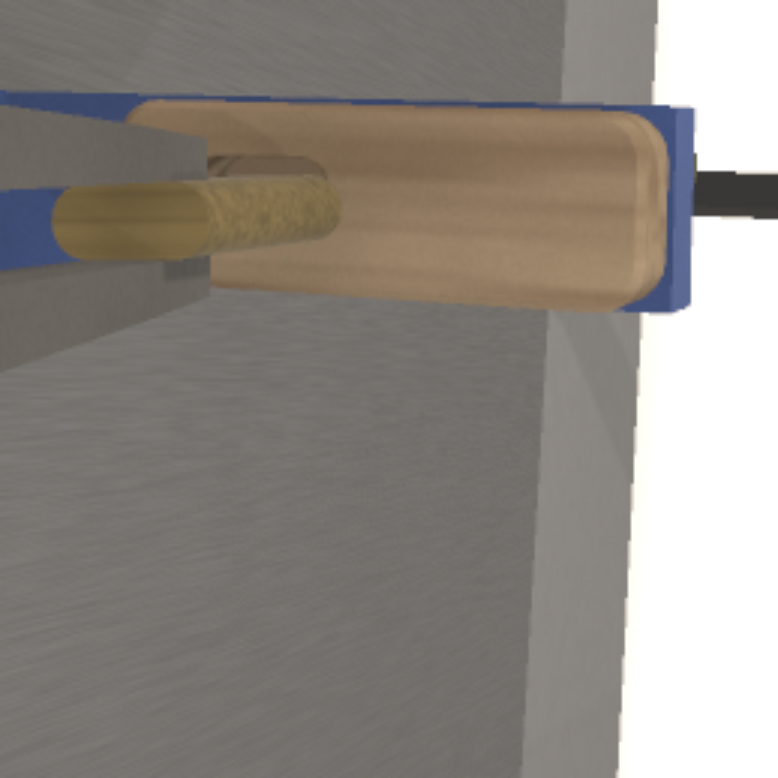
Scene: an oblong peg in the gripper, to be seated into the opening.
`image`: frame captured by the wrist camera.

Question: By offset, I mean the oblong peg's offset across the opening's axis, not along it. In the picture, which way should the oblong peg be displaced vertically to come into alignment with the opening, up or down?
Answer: Up

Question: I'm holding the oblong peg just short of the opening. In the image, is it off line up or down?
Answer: down

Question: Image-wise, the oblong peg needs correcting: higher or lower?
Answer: Higher

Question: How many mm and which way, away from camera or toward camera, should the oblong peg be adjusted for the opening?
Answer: 3.9 mm away from the camera.

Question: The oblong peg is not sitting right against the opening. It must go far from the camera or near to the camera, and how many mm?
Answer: Far from the camera, by 3.9 mm.

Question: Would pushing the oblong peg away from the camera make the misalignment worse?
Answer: No

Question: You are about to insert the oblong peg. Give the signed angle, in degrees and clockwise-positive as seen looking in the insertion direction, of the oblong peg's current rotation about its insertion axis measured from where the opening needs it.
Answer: -3°

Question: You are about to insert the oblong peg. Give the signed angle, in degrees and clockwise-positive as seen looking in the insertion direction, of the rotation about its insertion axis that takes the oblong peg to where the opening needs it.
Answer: +3°
